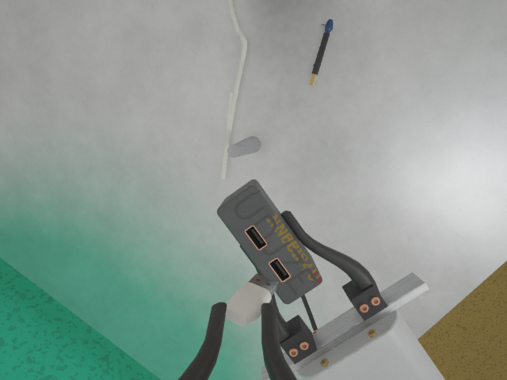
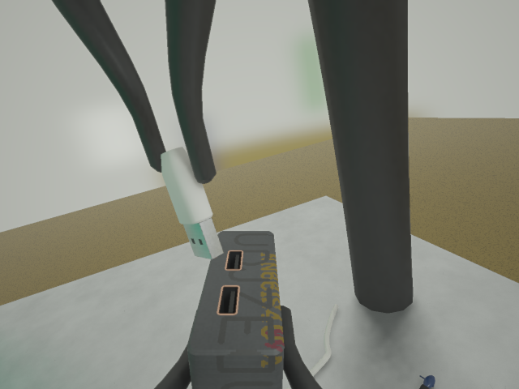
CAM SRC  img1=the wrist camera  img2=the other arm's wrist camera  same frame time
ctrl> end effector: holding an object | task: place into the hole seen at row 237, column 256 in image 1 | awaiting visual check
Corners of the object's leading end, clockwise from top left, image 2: (194, 256), (206, 250), (224, 253), (212, 260)

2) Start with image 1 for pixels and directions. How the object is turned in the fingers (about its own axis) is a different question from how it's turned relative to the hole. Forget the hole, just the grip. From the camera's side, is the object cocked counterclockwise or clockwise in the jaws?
clockwise

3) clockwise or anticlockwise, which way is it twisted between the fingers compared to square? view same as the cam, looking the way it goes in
clockwise
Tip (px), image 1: (266, 281)

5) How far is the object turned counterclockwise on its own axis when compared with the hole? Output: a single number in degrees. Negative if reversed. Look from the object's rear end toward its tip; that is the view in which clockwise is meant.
41.6

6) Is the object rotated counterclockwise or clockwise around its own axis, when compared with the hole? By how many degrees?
41.6° counterclockwise
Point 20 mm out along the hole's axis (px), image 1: (255, 250)
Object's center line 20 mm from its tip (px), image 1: (250, 300)
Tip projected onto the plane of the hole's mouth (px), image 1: (265, 270)
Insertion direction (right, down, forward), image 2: [0.00, 0.93, 0.36]

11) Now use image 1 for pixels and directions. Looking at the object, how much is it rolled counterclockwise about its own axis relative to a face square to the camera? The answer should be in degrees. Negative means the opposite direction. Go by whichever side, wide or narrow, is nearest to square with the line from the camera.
22.7

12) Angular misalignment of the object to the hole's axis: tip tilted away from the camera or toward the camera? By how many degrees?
0.3° toward

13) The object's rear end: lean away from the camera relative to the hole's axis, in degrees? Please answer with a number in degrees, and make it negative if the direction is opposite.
0.3
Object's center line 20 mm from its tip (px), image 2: (187, 195)
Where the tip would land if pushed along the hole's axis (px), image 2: (211, 290)

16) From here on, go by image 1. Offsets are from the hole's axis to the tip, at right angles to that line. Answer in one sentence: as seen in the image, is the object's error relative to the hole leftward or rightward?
Its error is rightward.
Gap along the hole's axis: 13.8 mm
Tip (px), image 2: (208, 255)

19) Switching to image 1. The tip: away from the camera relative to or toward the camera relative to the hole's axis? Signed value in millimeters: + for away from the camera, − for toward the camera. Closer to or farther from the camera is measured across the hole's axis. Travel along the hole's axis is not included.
18.3
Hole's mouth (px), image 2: (234, 259)
